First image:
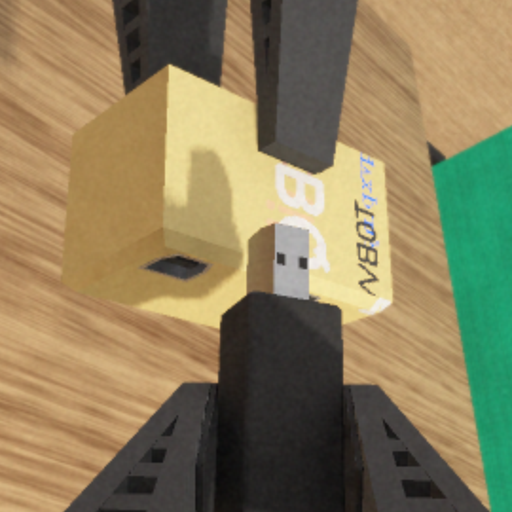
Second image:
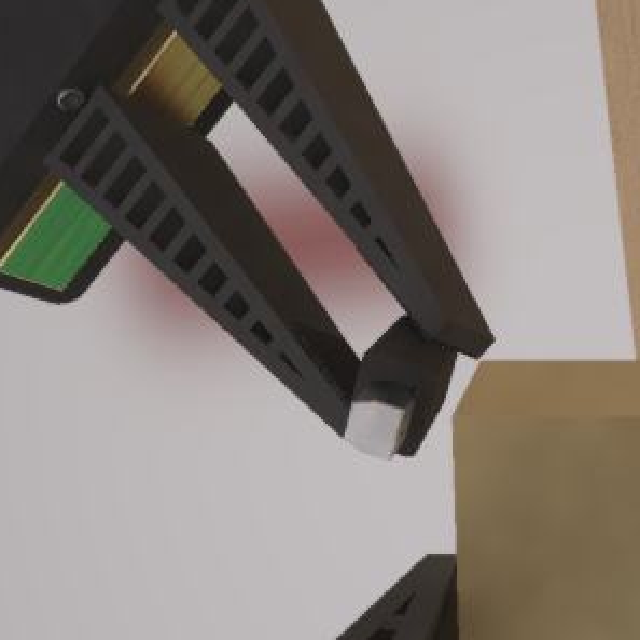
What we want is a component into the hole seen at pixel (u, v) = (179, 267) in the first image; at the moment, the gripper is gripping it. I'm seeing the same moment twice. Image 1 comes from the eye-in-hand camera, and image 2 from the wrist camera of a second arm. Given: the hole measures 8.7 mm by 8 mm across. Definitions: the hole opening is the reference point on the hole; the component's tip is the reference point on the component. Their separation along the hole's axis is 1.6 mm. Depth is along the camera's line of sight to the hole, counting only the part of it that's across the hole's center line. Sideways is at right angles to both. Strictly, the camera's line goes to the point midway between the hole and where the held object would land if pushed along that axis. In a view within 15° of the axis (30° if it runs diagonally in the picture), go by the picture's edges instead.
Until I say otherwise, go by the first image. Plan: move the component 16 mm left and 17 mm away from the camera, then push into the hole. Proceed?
Not yet. Turn the component 17 deg clockwise, as seen from its rear end. Then make that move, and push it straight in.
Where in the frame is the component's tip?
[281, 234]
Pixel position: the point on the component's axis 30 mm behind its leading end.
[279, 433]
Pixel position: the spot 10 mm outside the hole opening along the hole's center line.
[177, 324]
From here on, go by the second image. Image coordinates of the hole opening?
[538, 420]
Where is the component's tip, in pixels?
[372, 428]
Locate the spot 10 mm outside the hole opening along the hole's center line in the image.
[541, 403]
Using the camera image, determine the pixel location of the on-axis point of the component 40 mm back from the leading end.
[420, 363]
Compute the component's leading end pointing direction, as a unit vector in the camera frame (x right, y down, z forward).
[-0.01, 0.26, -0.97]
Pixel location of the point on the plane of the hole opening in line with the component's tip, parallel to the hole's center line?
[370, 431]
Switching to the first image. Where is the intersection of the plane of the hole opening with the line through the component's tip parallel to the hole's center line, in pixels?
[281, 224]
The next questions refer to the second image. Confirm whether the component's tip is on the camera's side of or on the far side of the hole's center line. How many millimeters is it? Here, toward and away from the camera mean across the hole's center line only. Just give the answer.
far side, 12 mm
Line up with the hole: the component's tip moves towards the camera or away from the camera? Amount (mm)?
towards, 12 mm
